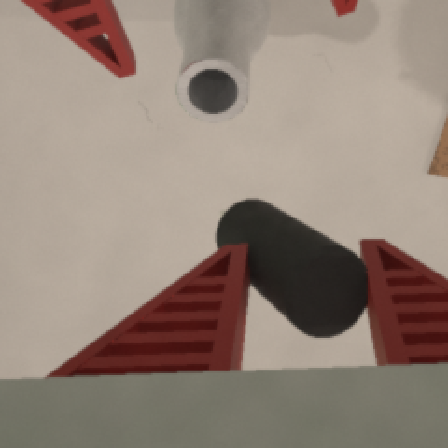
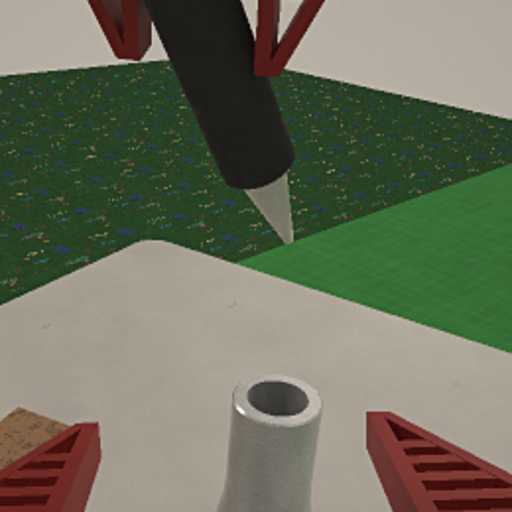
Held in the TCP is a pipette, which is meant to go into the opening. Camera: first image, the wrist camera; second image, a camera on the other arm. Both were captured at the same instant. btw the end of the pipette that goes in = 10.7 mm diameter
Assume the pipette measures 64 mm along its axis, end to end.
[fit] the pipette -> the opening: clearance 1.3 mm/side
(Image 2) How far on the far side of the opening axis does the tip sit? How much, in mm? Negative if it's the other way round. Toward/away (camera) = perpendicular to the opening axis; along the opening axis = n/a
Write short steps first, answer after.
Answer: Image 2: tip at (289, 240), opening at (277, 398)
Image 1: tip at (223, 214), opening at (212, 91)
Let g be the gap along the axis, d the offset away from image 2's camera, and s the offset to the right in image 2
s ≈ -1.2 mm
In image 2 it looks 34.1 mm out along the axis: 0.83 g + 0.56 d = 34.1
In image 1 it looks 28.9 mm out along the axis: 0.45 g + 0.86 d + 0.23 s = 28.9
Solving: g = 28.1 mm, d = 19.2 mm
=> 19.2
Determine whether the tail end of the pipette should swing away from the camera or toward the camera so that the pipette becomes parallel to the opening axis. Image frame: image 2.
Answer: away
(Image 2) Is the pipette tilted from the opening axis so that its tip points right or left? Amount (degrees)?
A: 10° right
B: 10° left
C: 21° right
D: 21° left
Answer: C
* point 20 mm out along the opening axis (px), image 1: (208, 129)
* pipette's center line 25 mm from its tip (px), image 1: (255, 238)
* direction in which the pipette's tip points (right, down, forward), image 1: [-0.35, -0.06, 0.94]
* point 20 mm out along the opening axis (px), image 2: (287, 315)
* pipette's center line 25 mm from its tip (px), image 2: (252, 150)
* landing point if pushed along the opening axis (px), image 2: (277, 351)
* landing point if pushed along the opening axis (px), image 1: (227, 153)
